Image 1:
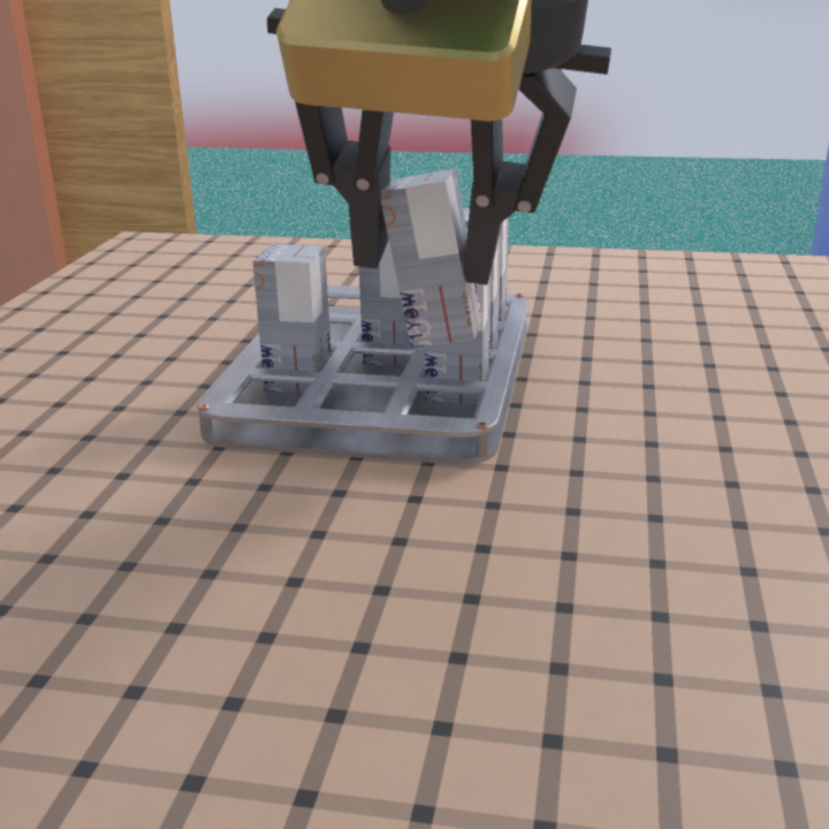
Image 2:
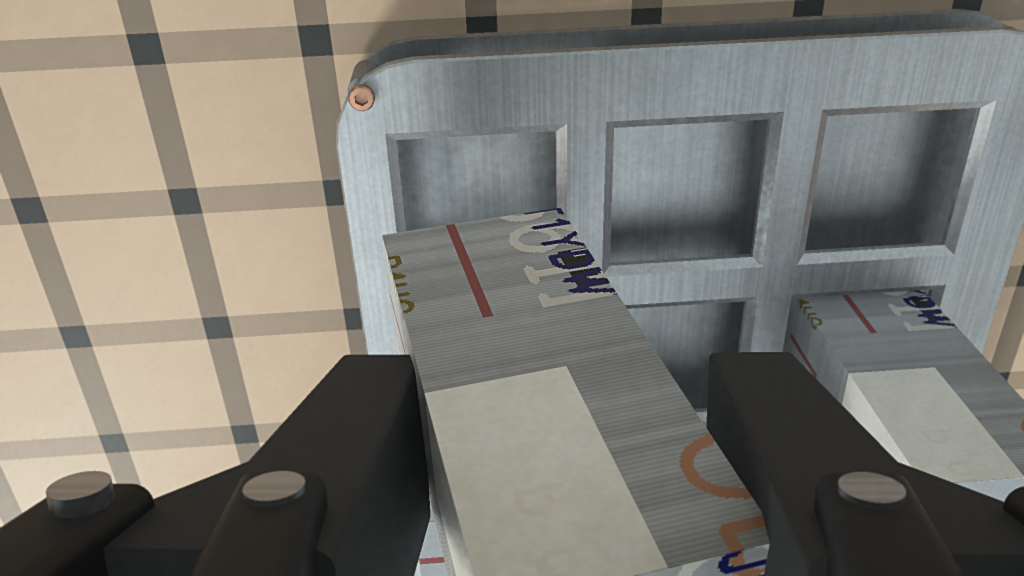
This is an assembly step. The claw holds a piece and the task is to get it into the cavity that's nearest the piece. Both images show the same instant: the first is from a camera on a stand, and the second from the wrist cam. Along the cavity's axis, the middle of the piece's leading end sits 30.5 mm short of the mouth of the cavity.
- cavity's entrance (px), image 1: [444, 400]
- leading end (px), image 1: [447, 333]
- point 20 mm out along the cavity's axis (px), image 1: [444, 356]
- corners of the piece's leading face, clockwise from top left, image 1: [422, 326], [482, 319], [474, 339], [411, 347]
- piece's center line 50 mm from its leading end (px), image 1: [424, 210]
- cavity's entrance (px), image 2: [481, 210]
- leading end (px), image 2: [477, 296]
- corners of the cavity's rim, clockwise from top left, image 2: [395, 142], [557, 133], [557, 272], [411, 281]
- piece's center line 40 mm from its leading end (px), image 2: [558, 492]
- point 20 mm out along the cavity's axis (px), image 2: [485, 266]
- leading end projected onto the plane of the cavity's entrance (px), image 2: [471, 205]
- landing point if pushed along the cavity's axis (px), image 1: [448, 401]
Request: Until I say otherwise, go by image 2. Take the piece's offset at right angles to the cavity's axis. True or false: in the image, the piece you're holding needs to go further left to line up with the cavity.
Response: False
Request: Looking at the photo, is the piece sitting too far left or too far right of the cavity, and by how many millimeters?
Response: Too far left, 2 mm
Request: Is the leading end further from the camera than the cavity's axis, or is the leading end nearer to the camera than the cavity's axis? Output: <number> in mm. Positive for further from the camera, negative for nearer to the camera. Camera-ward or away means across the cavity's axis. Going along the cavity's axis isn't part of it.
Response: -1
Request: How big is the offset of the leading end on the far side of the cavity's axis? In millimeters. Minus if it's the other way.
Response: -1
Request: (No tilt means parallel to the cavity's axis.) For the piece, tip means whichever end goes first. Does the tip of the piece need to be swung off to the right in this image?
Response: Yes.
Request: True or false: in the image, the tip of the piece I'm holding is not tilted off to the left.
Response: False
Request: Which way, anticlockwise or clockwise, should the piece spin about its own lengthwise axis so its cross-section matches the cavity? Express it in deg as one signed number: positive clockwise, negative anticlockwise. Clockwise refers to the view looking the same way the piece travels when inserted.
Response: 0
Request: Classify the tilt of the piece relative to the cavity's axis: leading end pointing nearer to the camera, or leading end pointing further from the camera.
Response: nearer
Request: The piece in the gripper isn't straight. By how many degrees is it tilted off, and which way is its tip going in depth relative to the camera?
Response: 2°, tip toward the camera
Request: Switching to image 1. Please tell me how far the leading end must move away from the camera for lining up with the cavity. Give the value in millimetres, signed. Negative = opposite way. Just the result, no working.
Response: 1
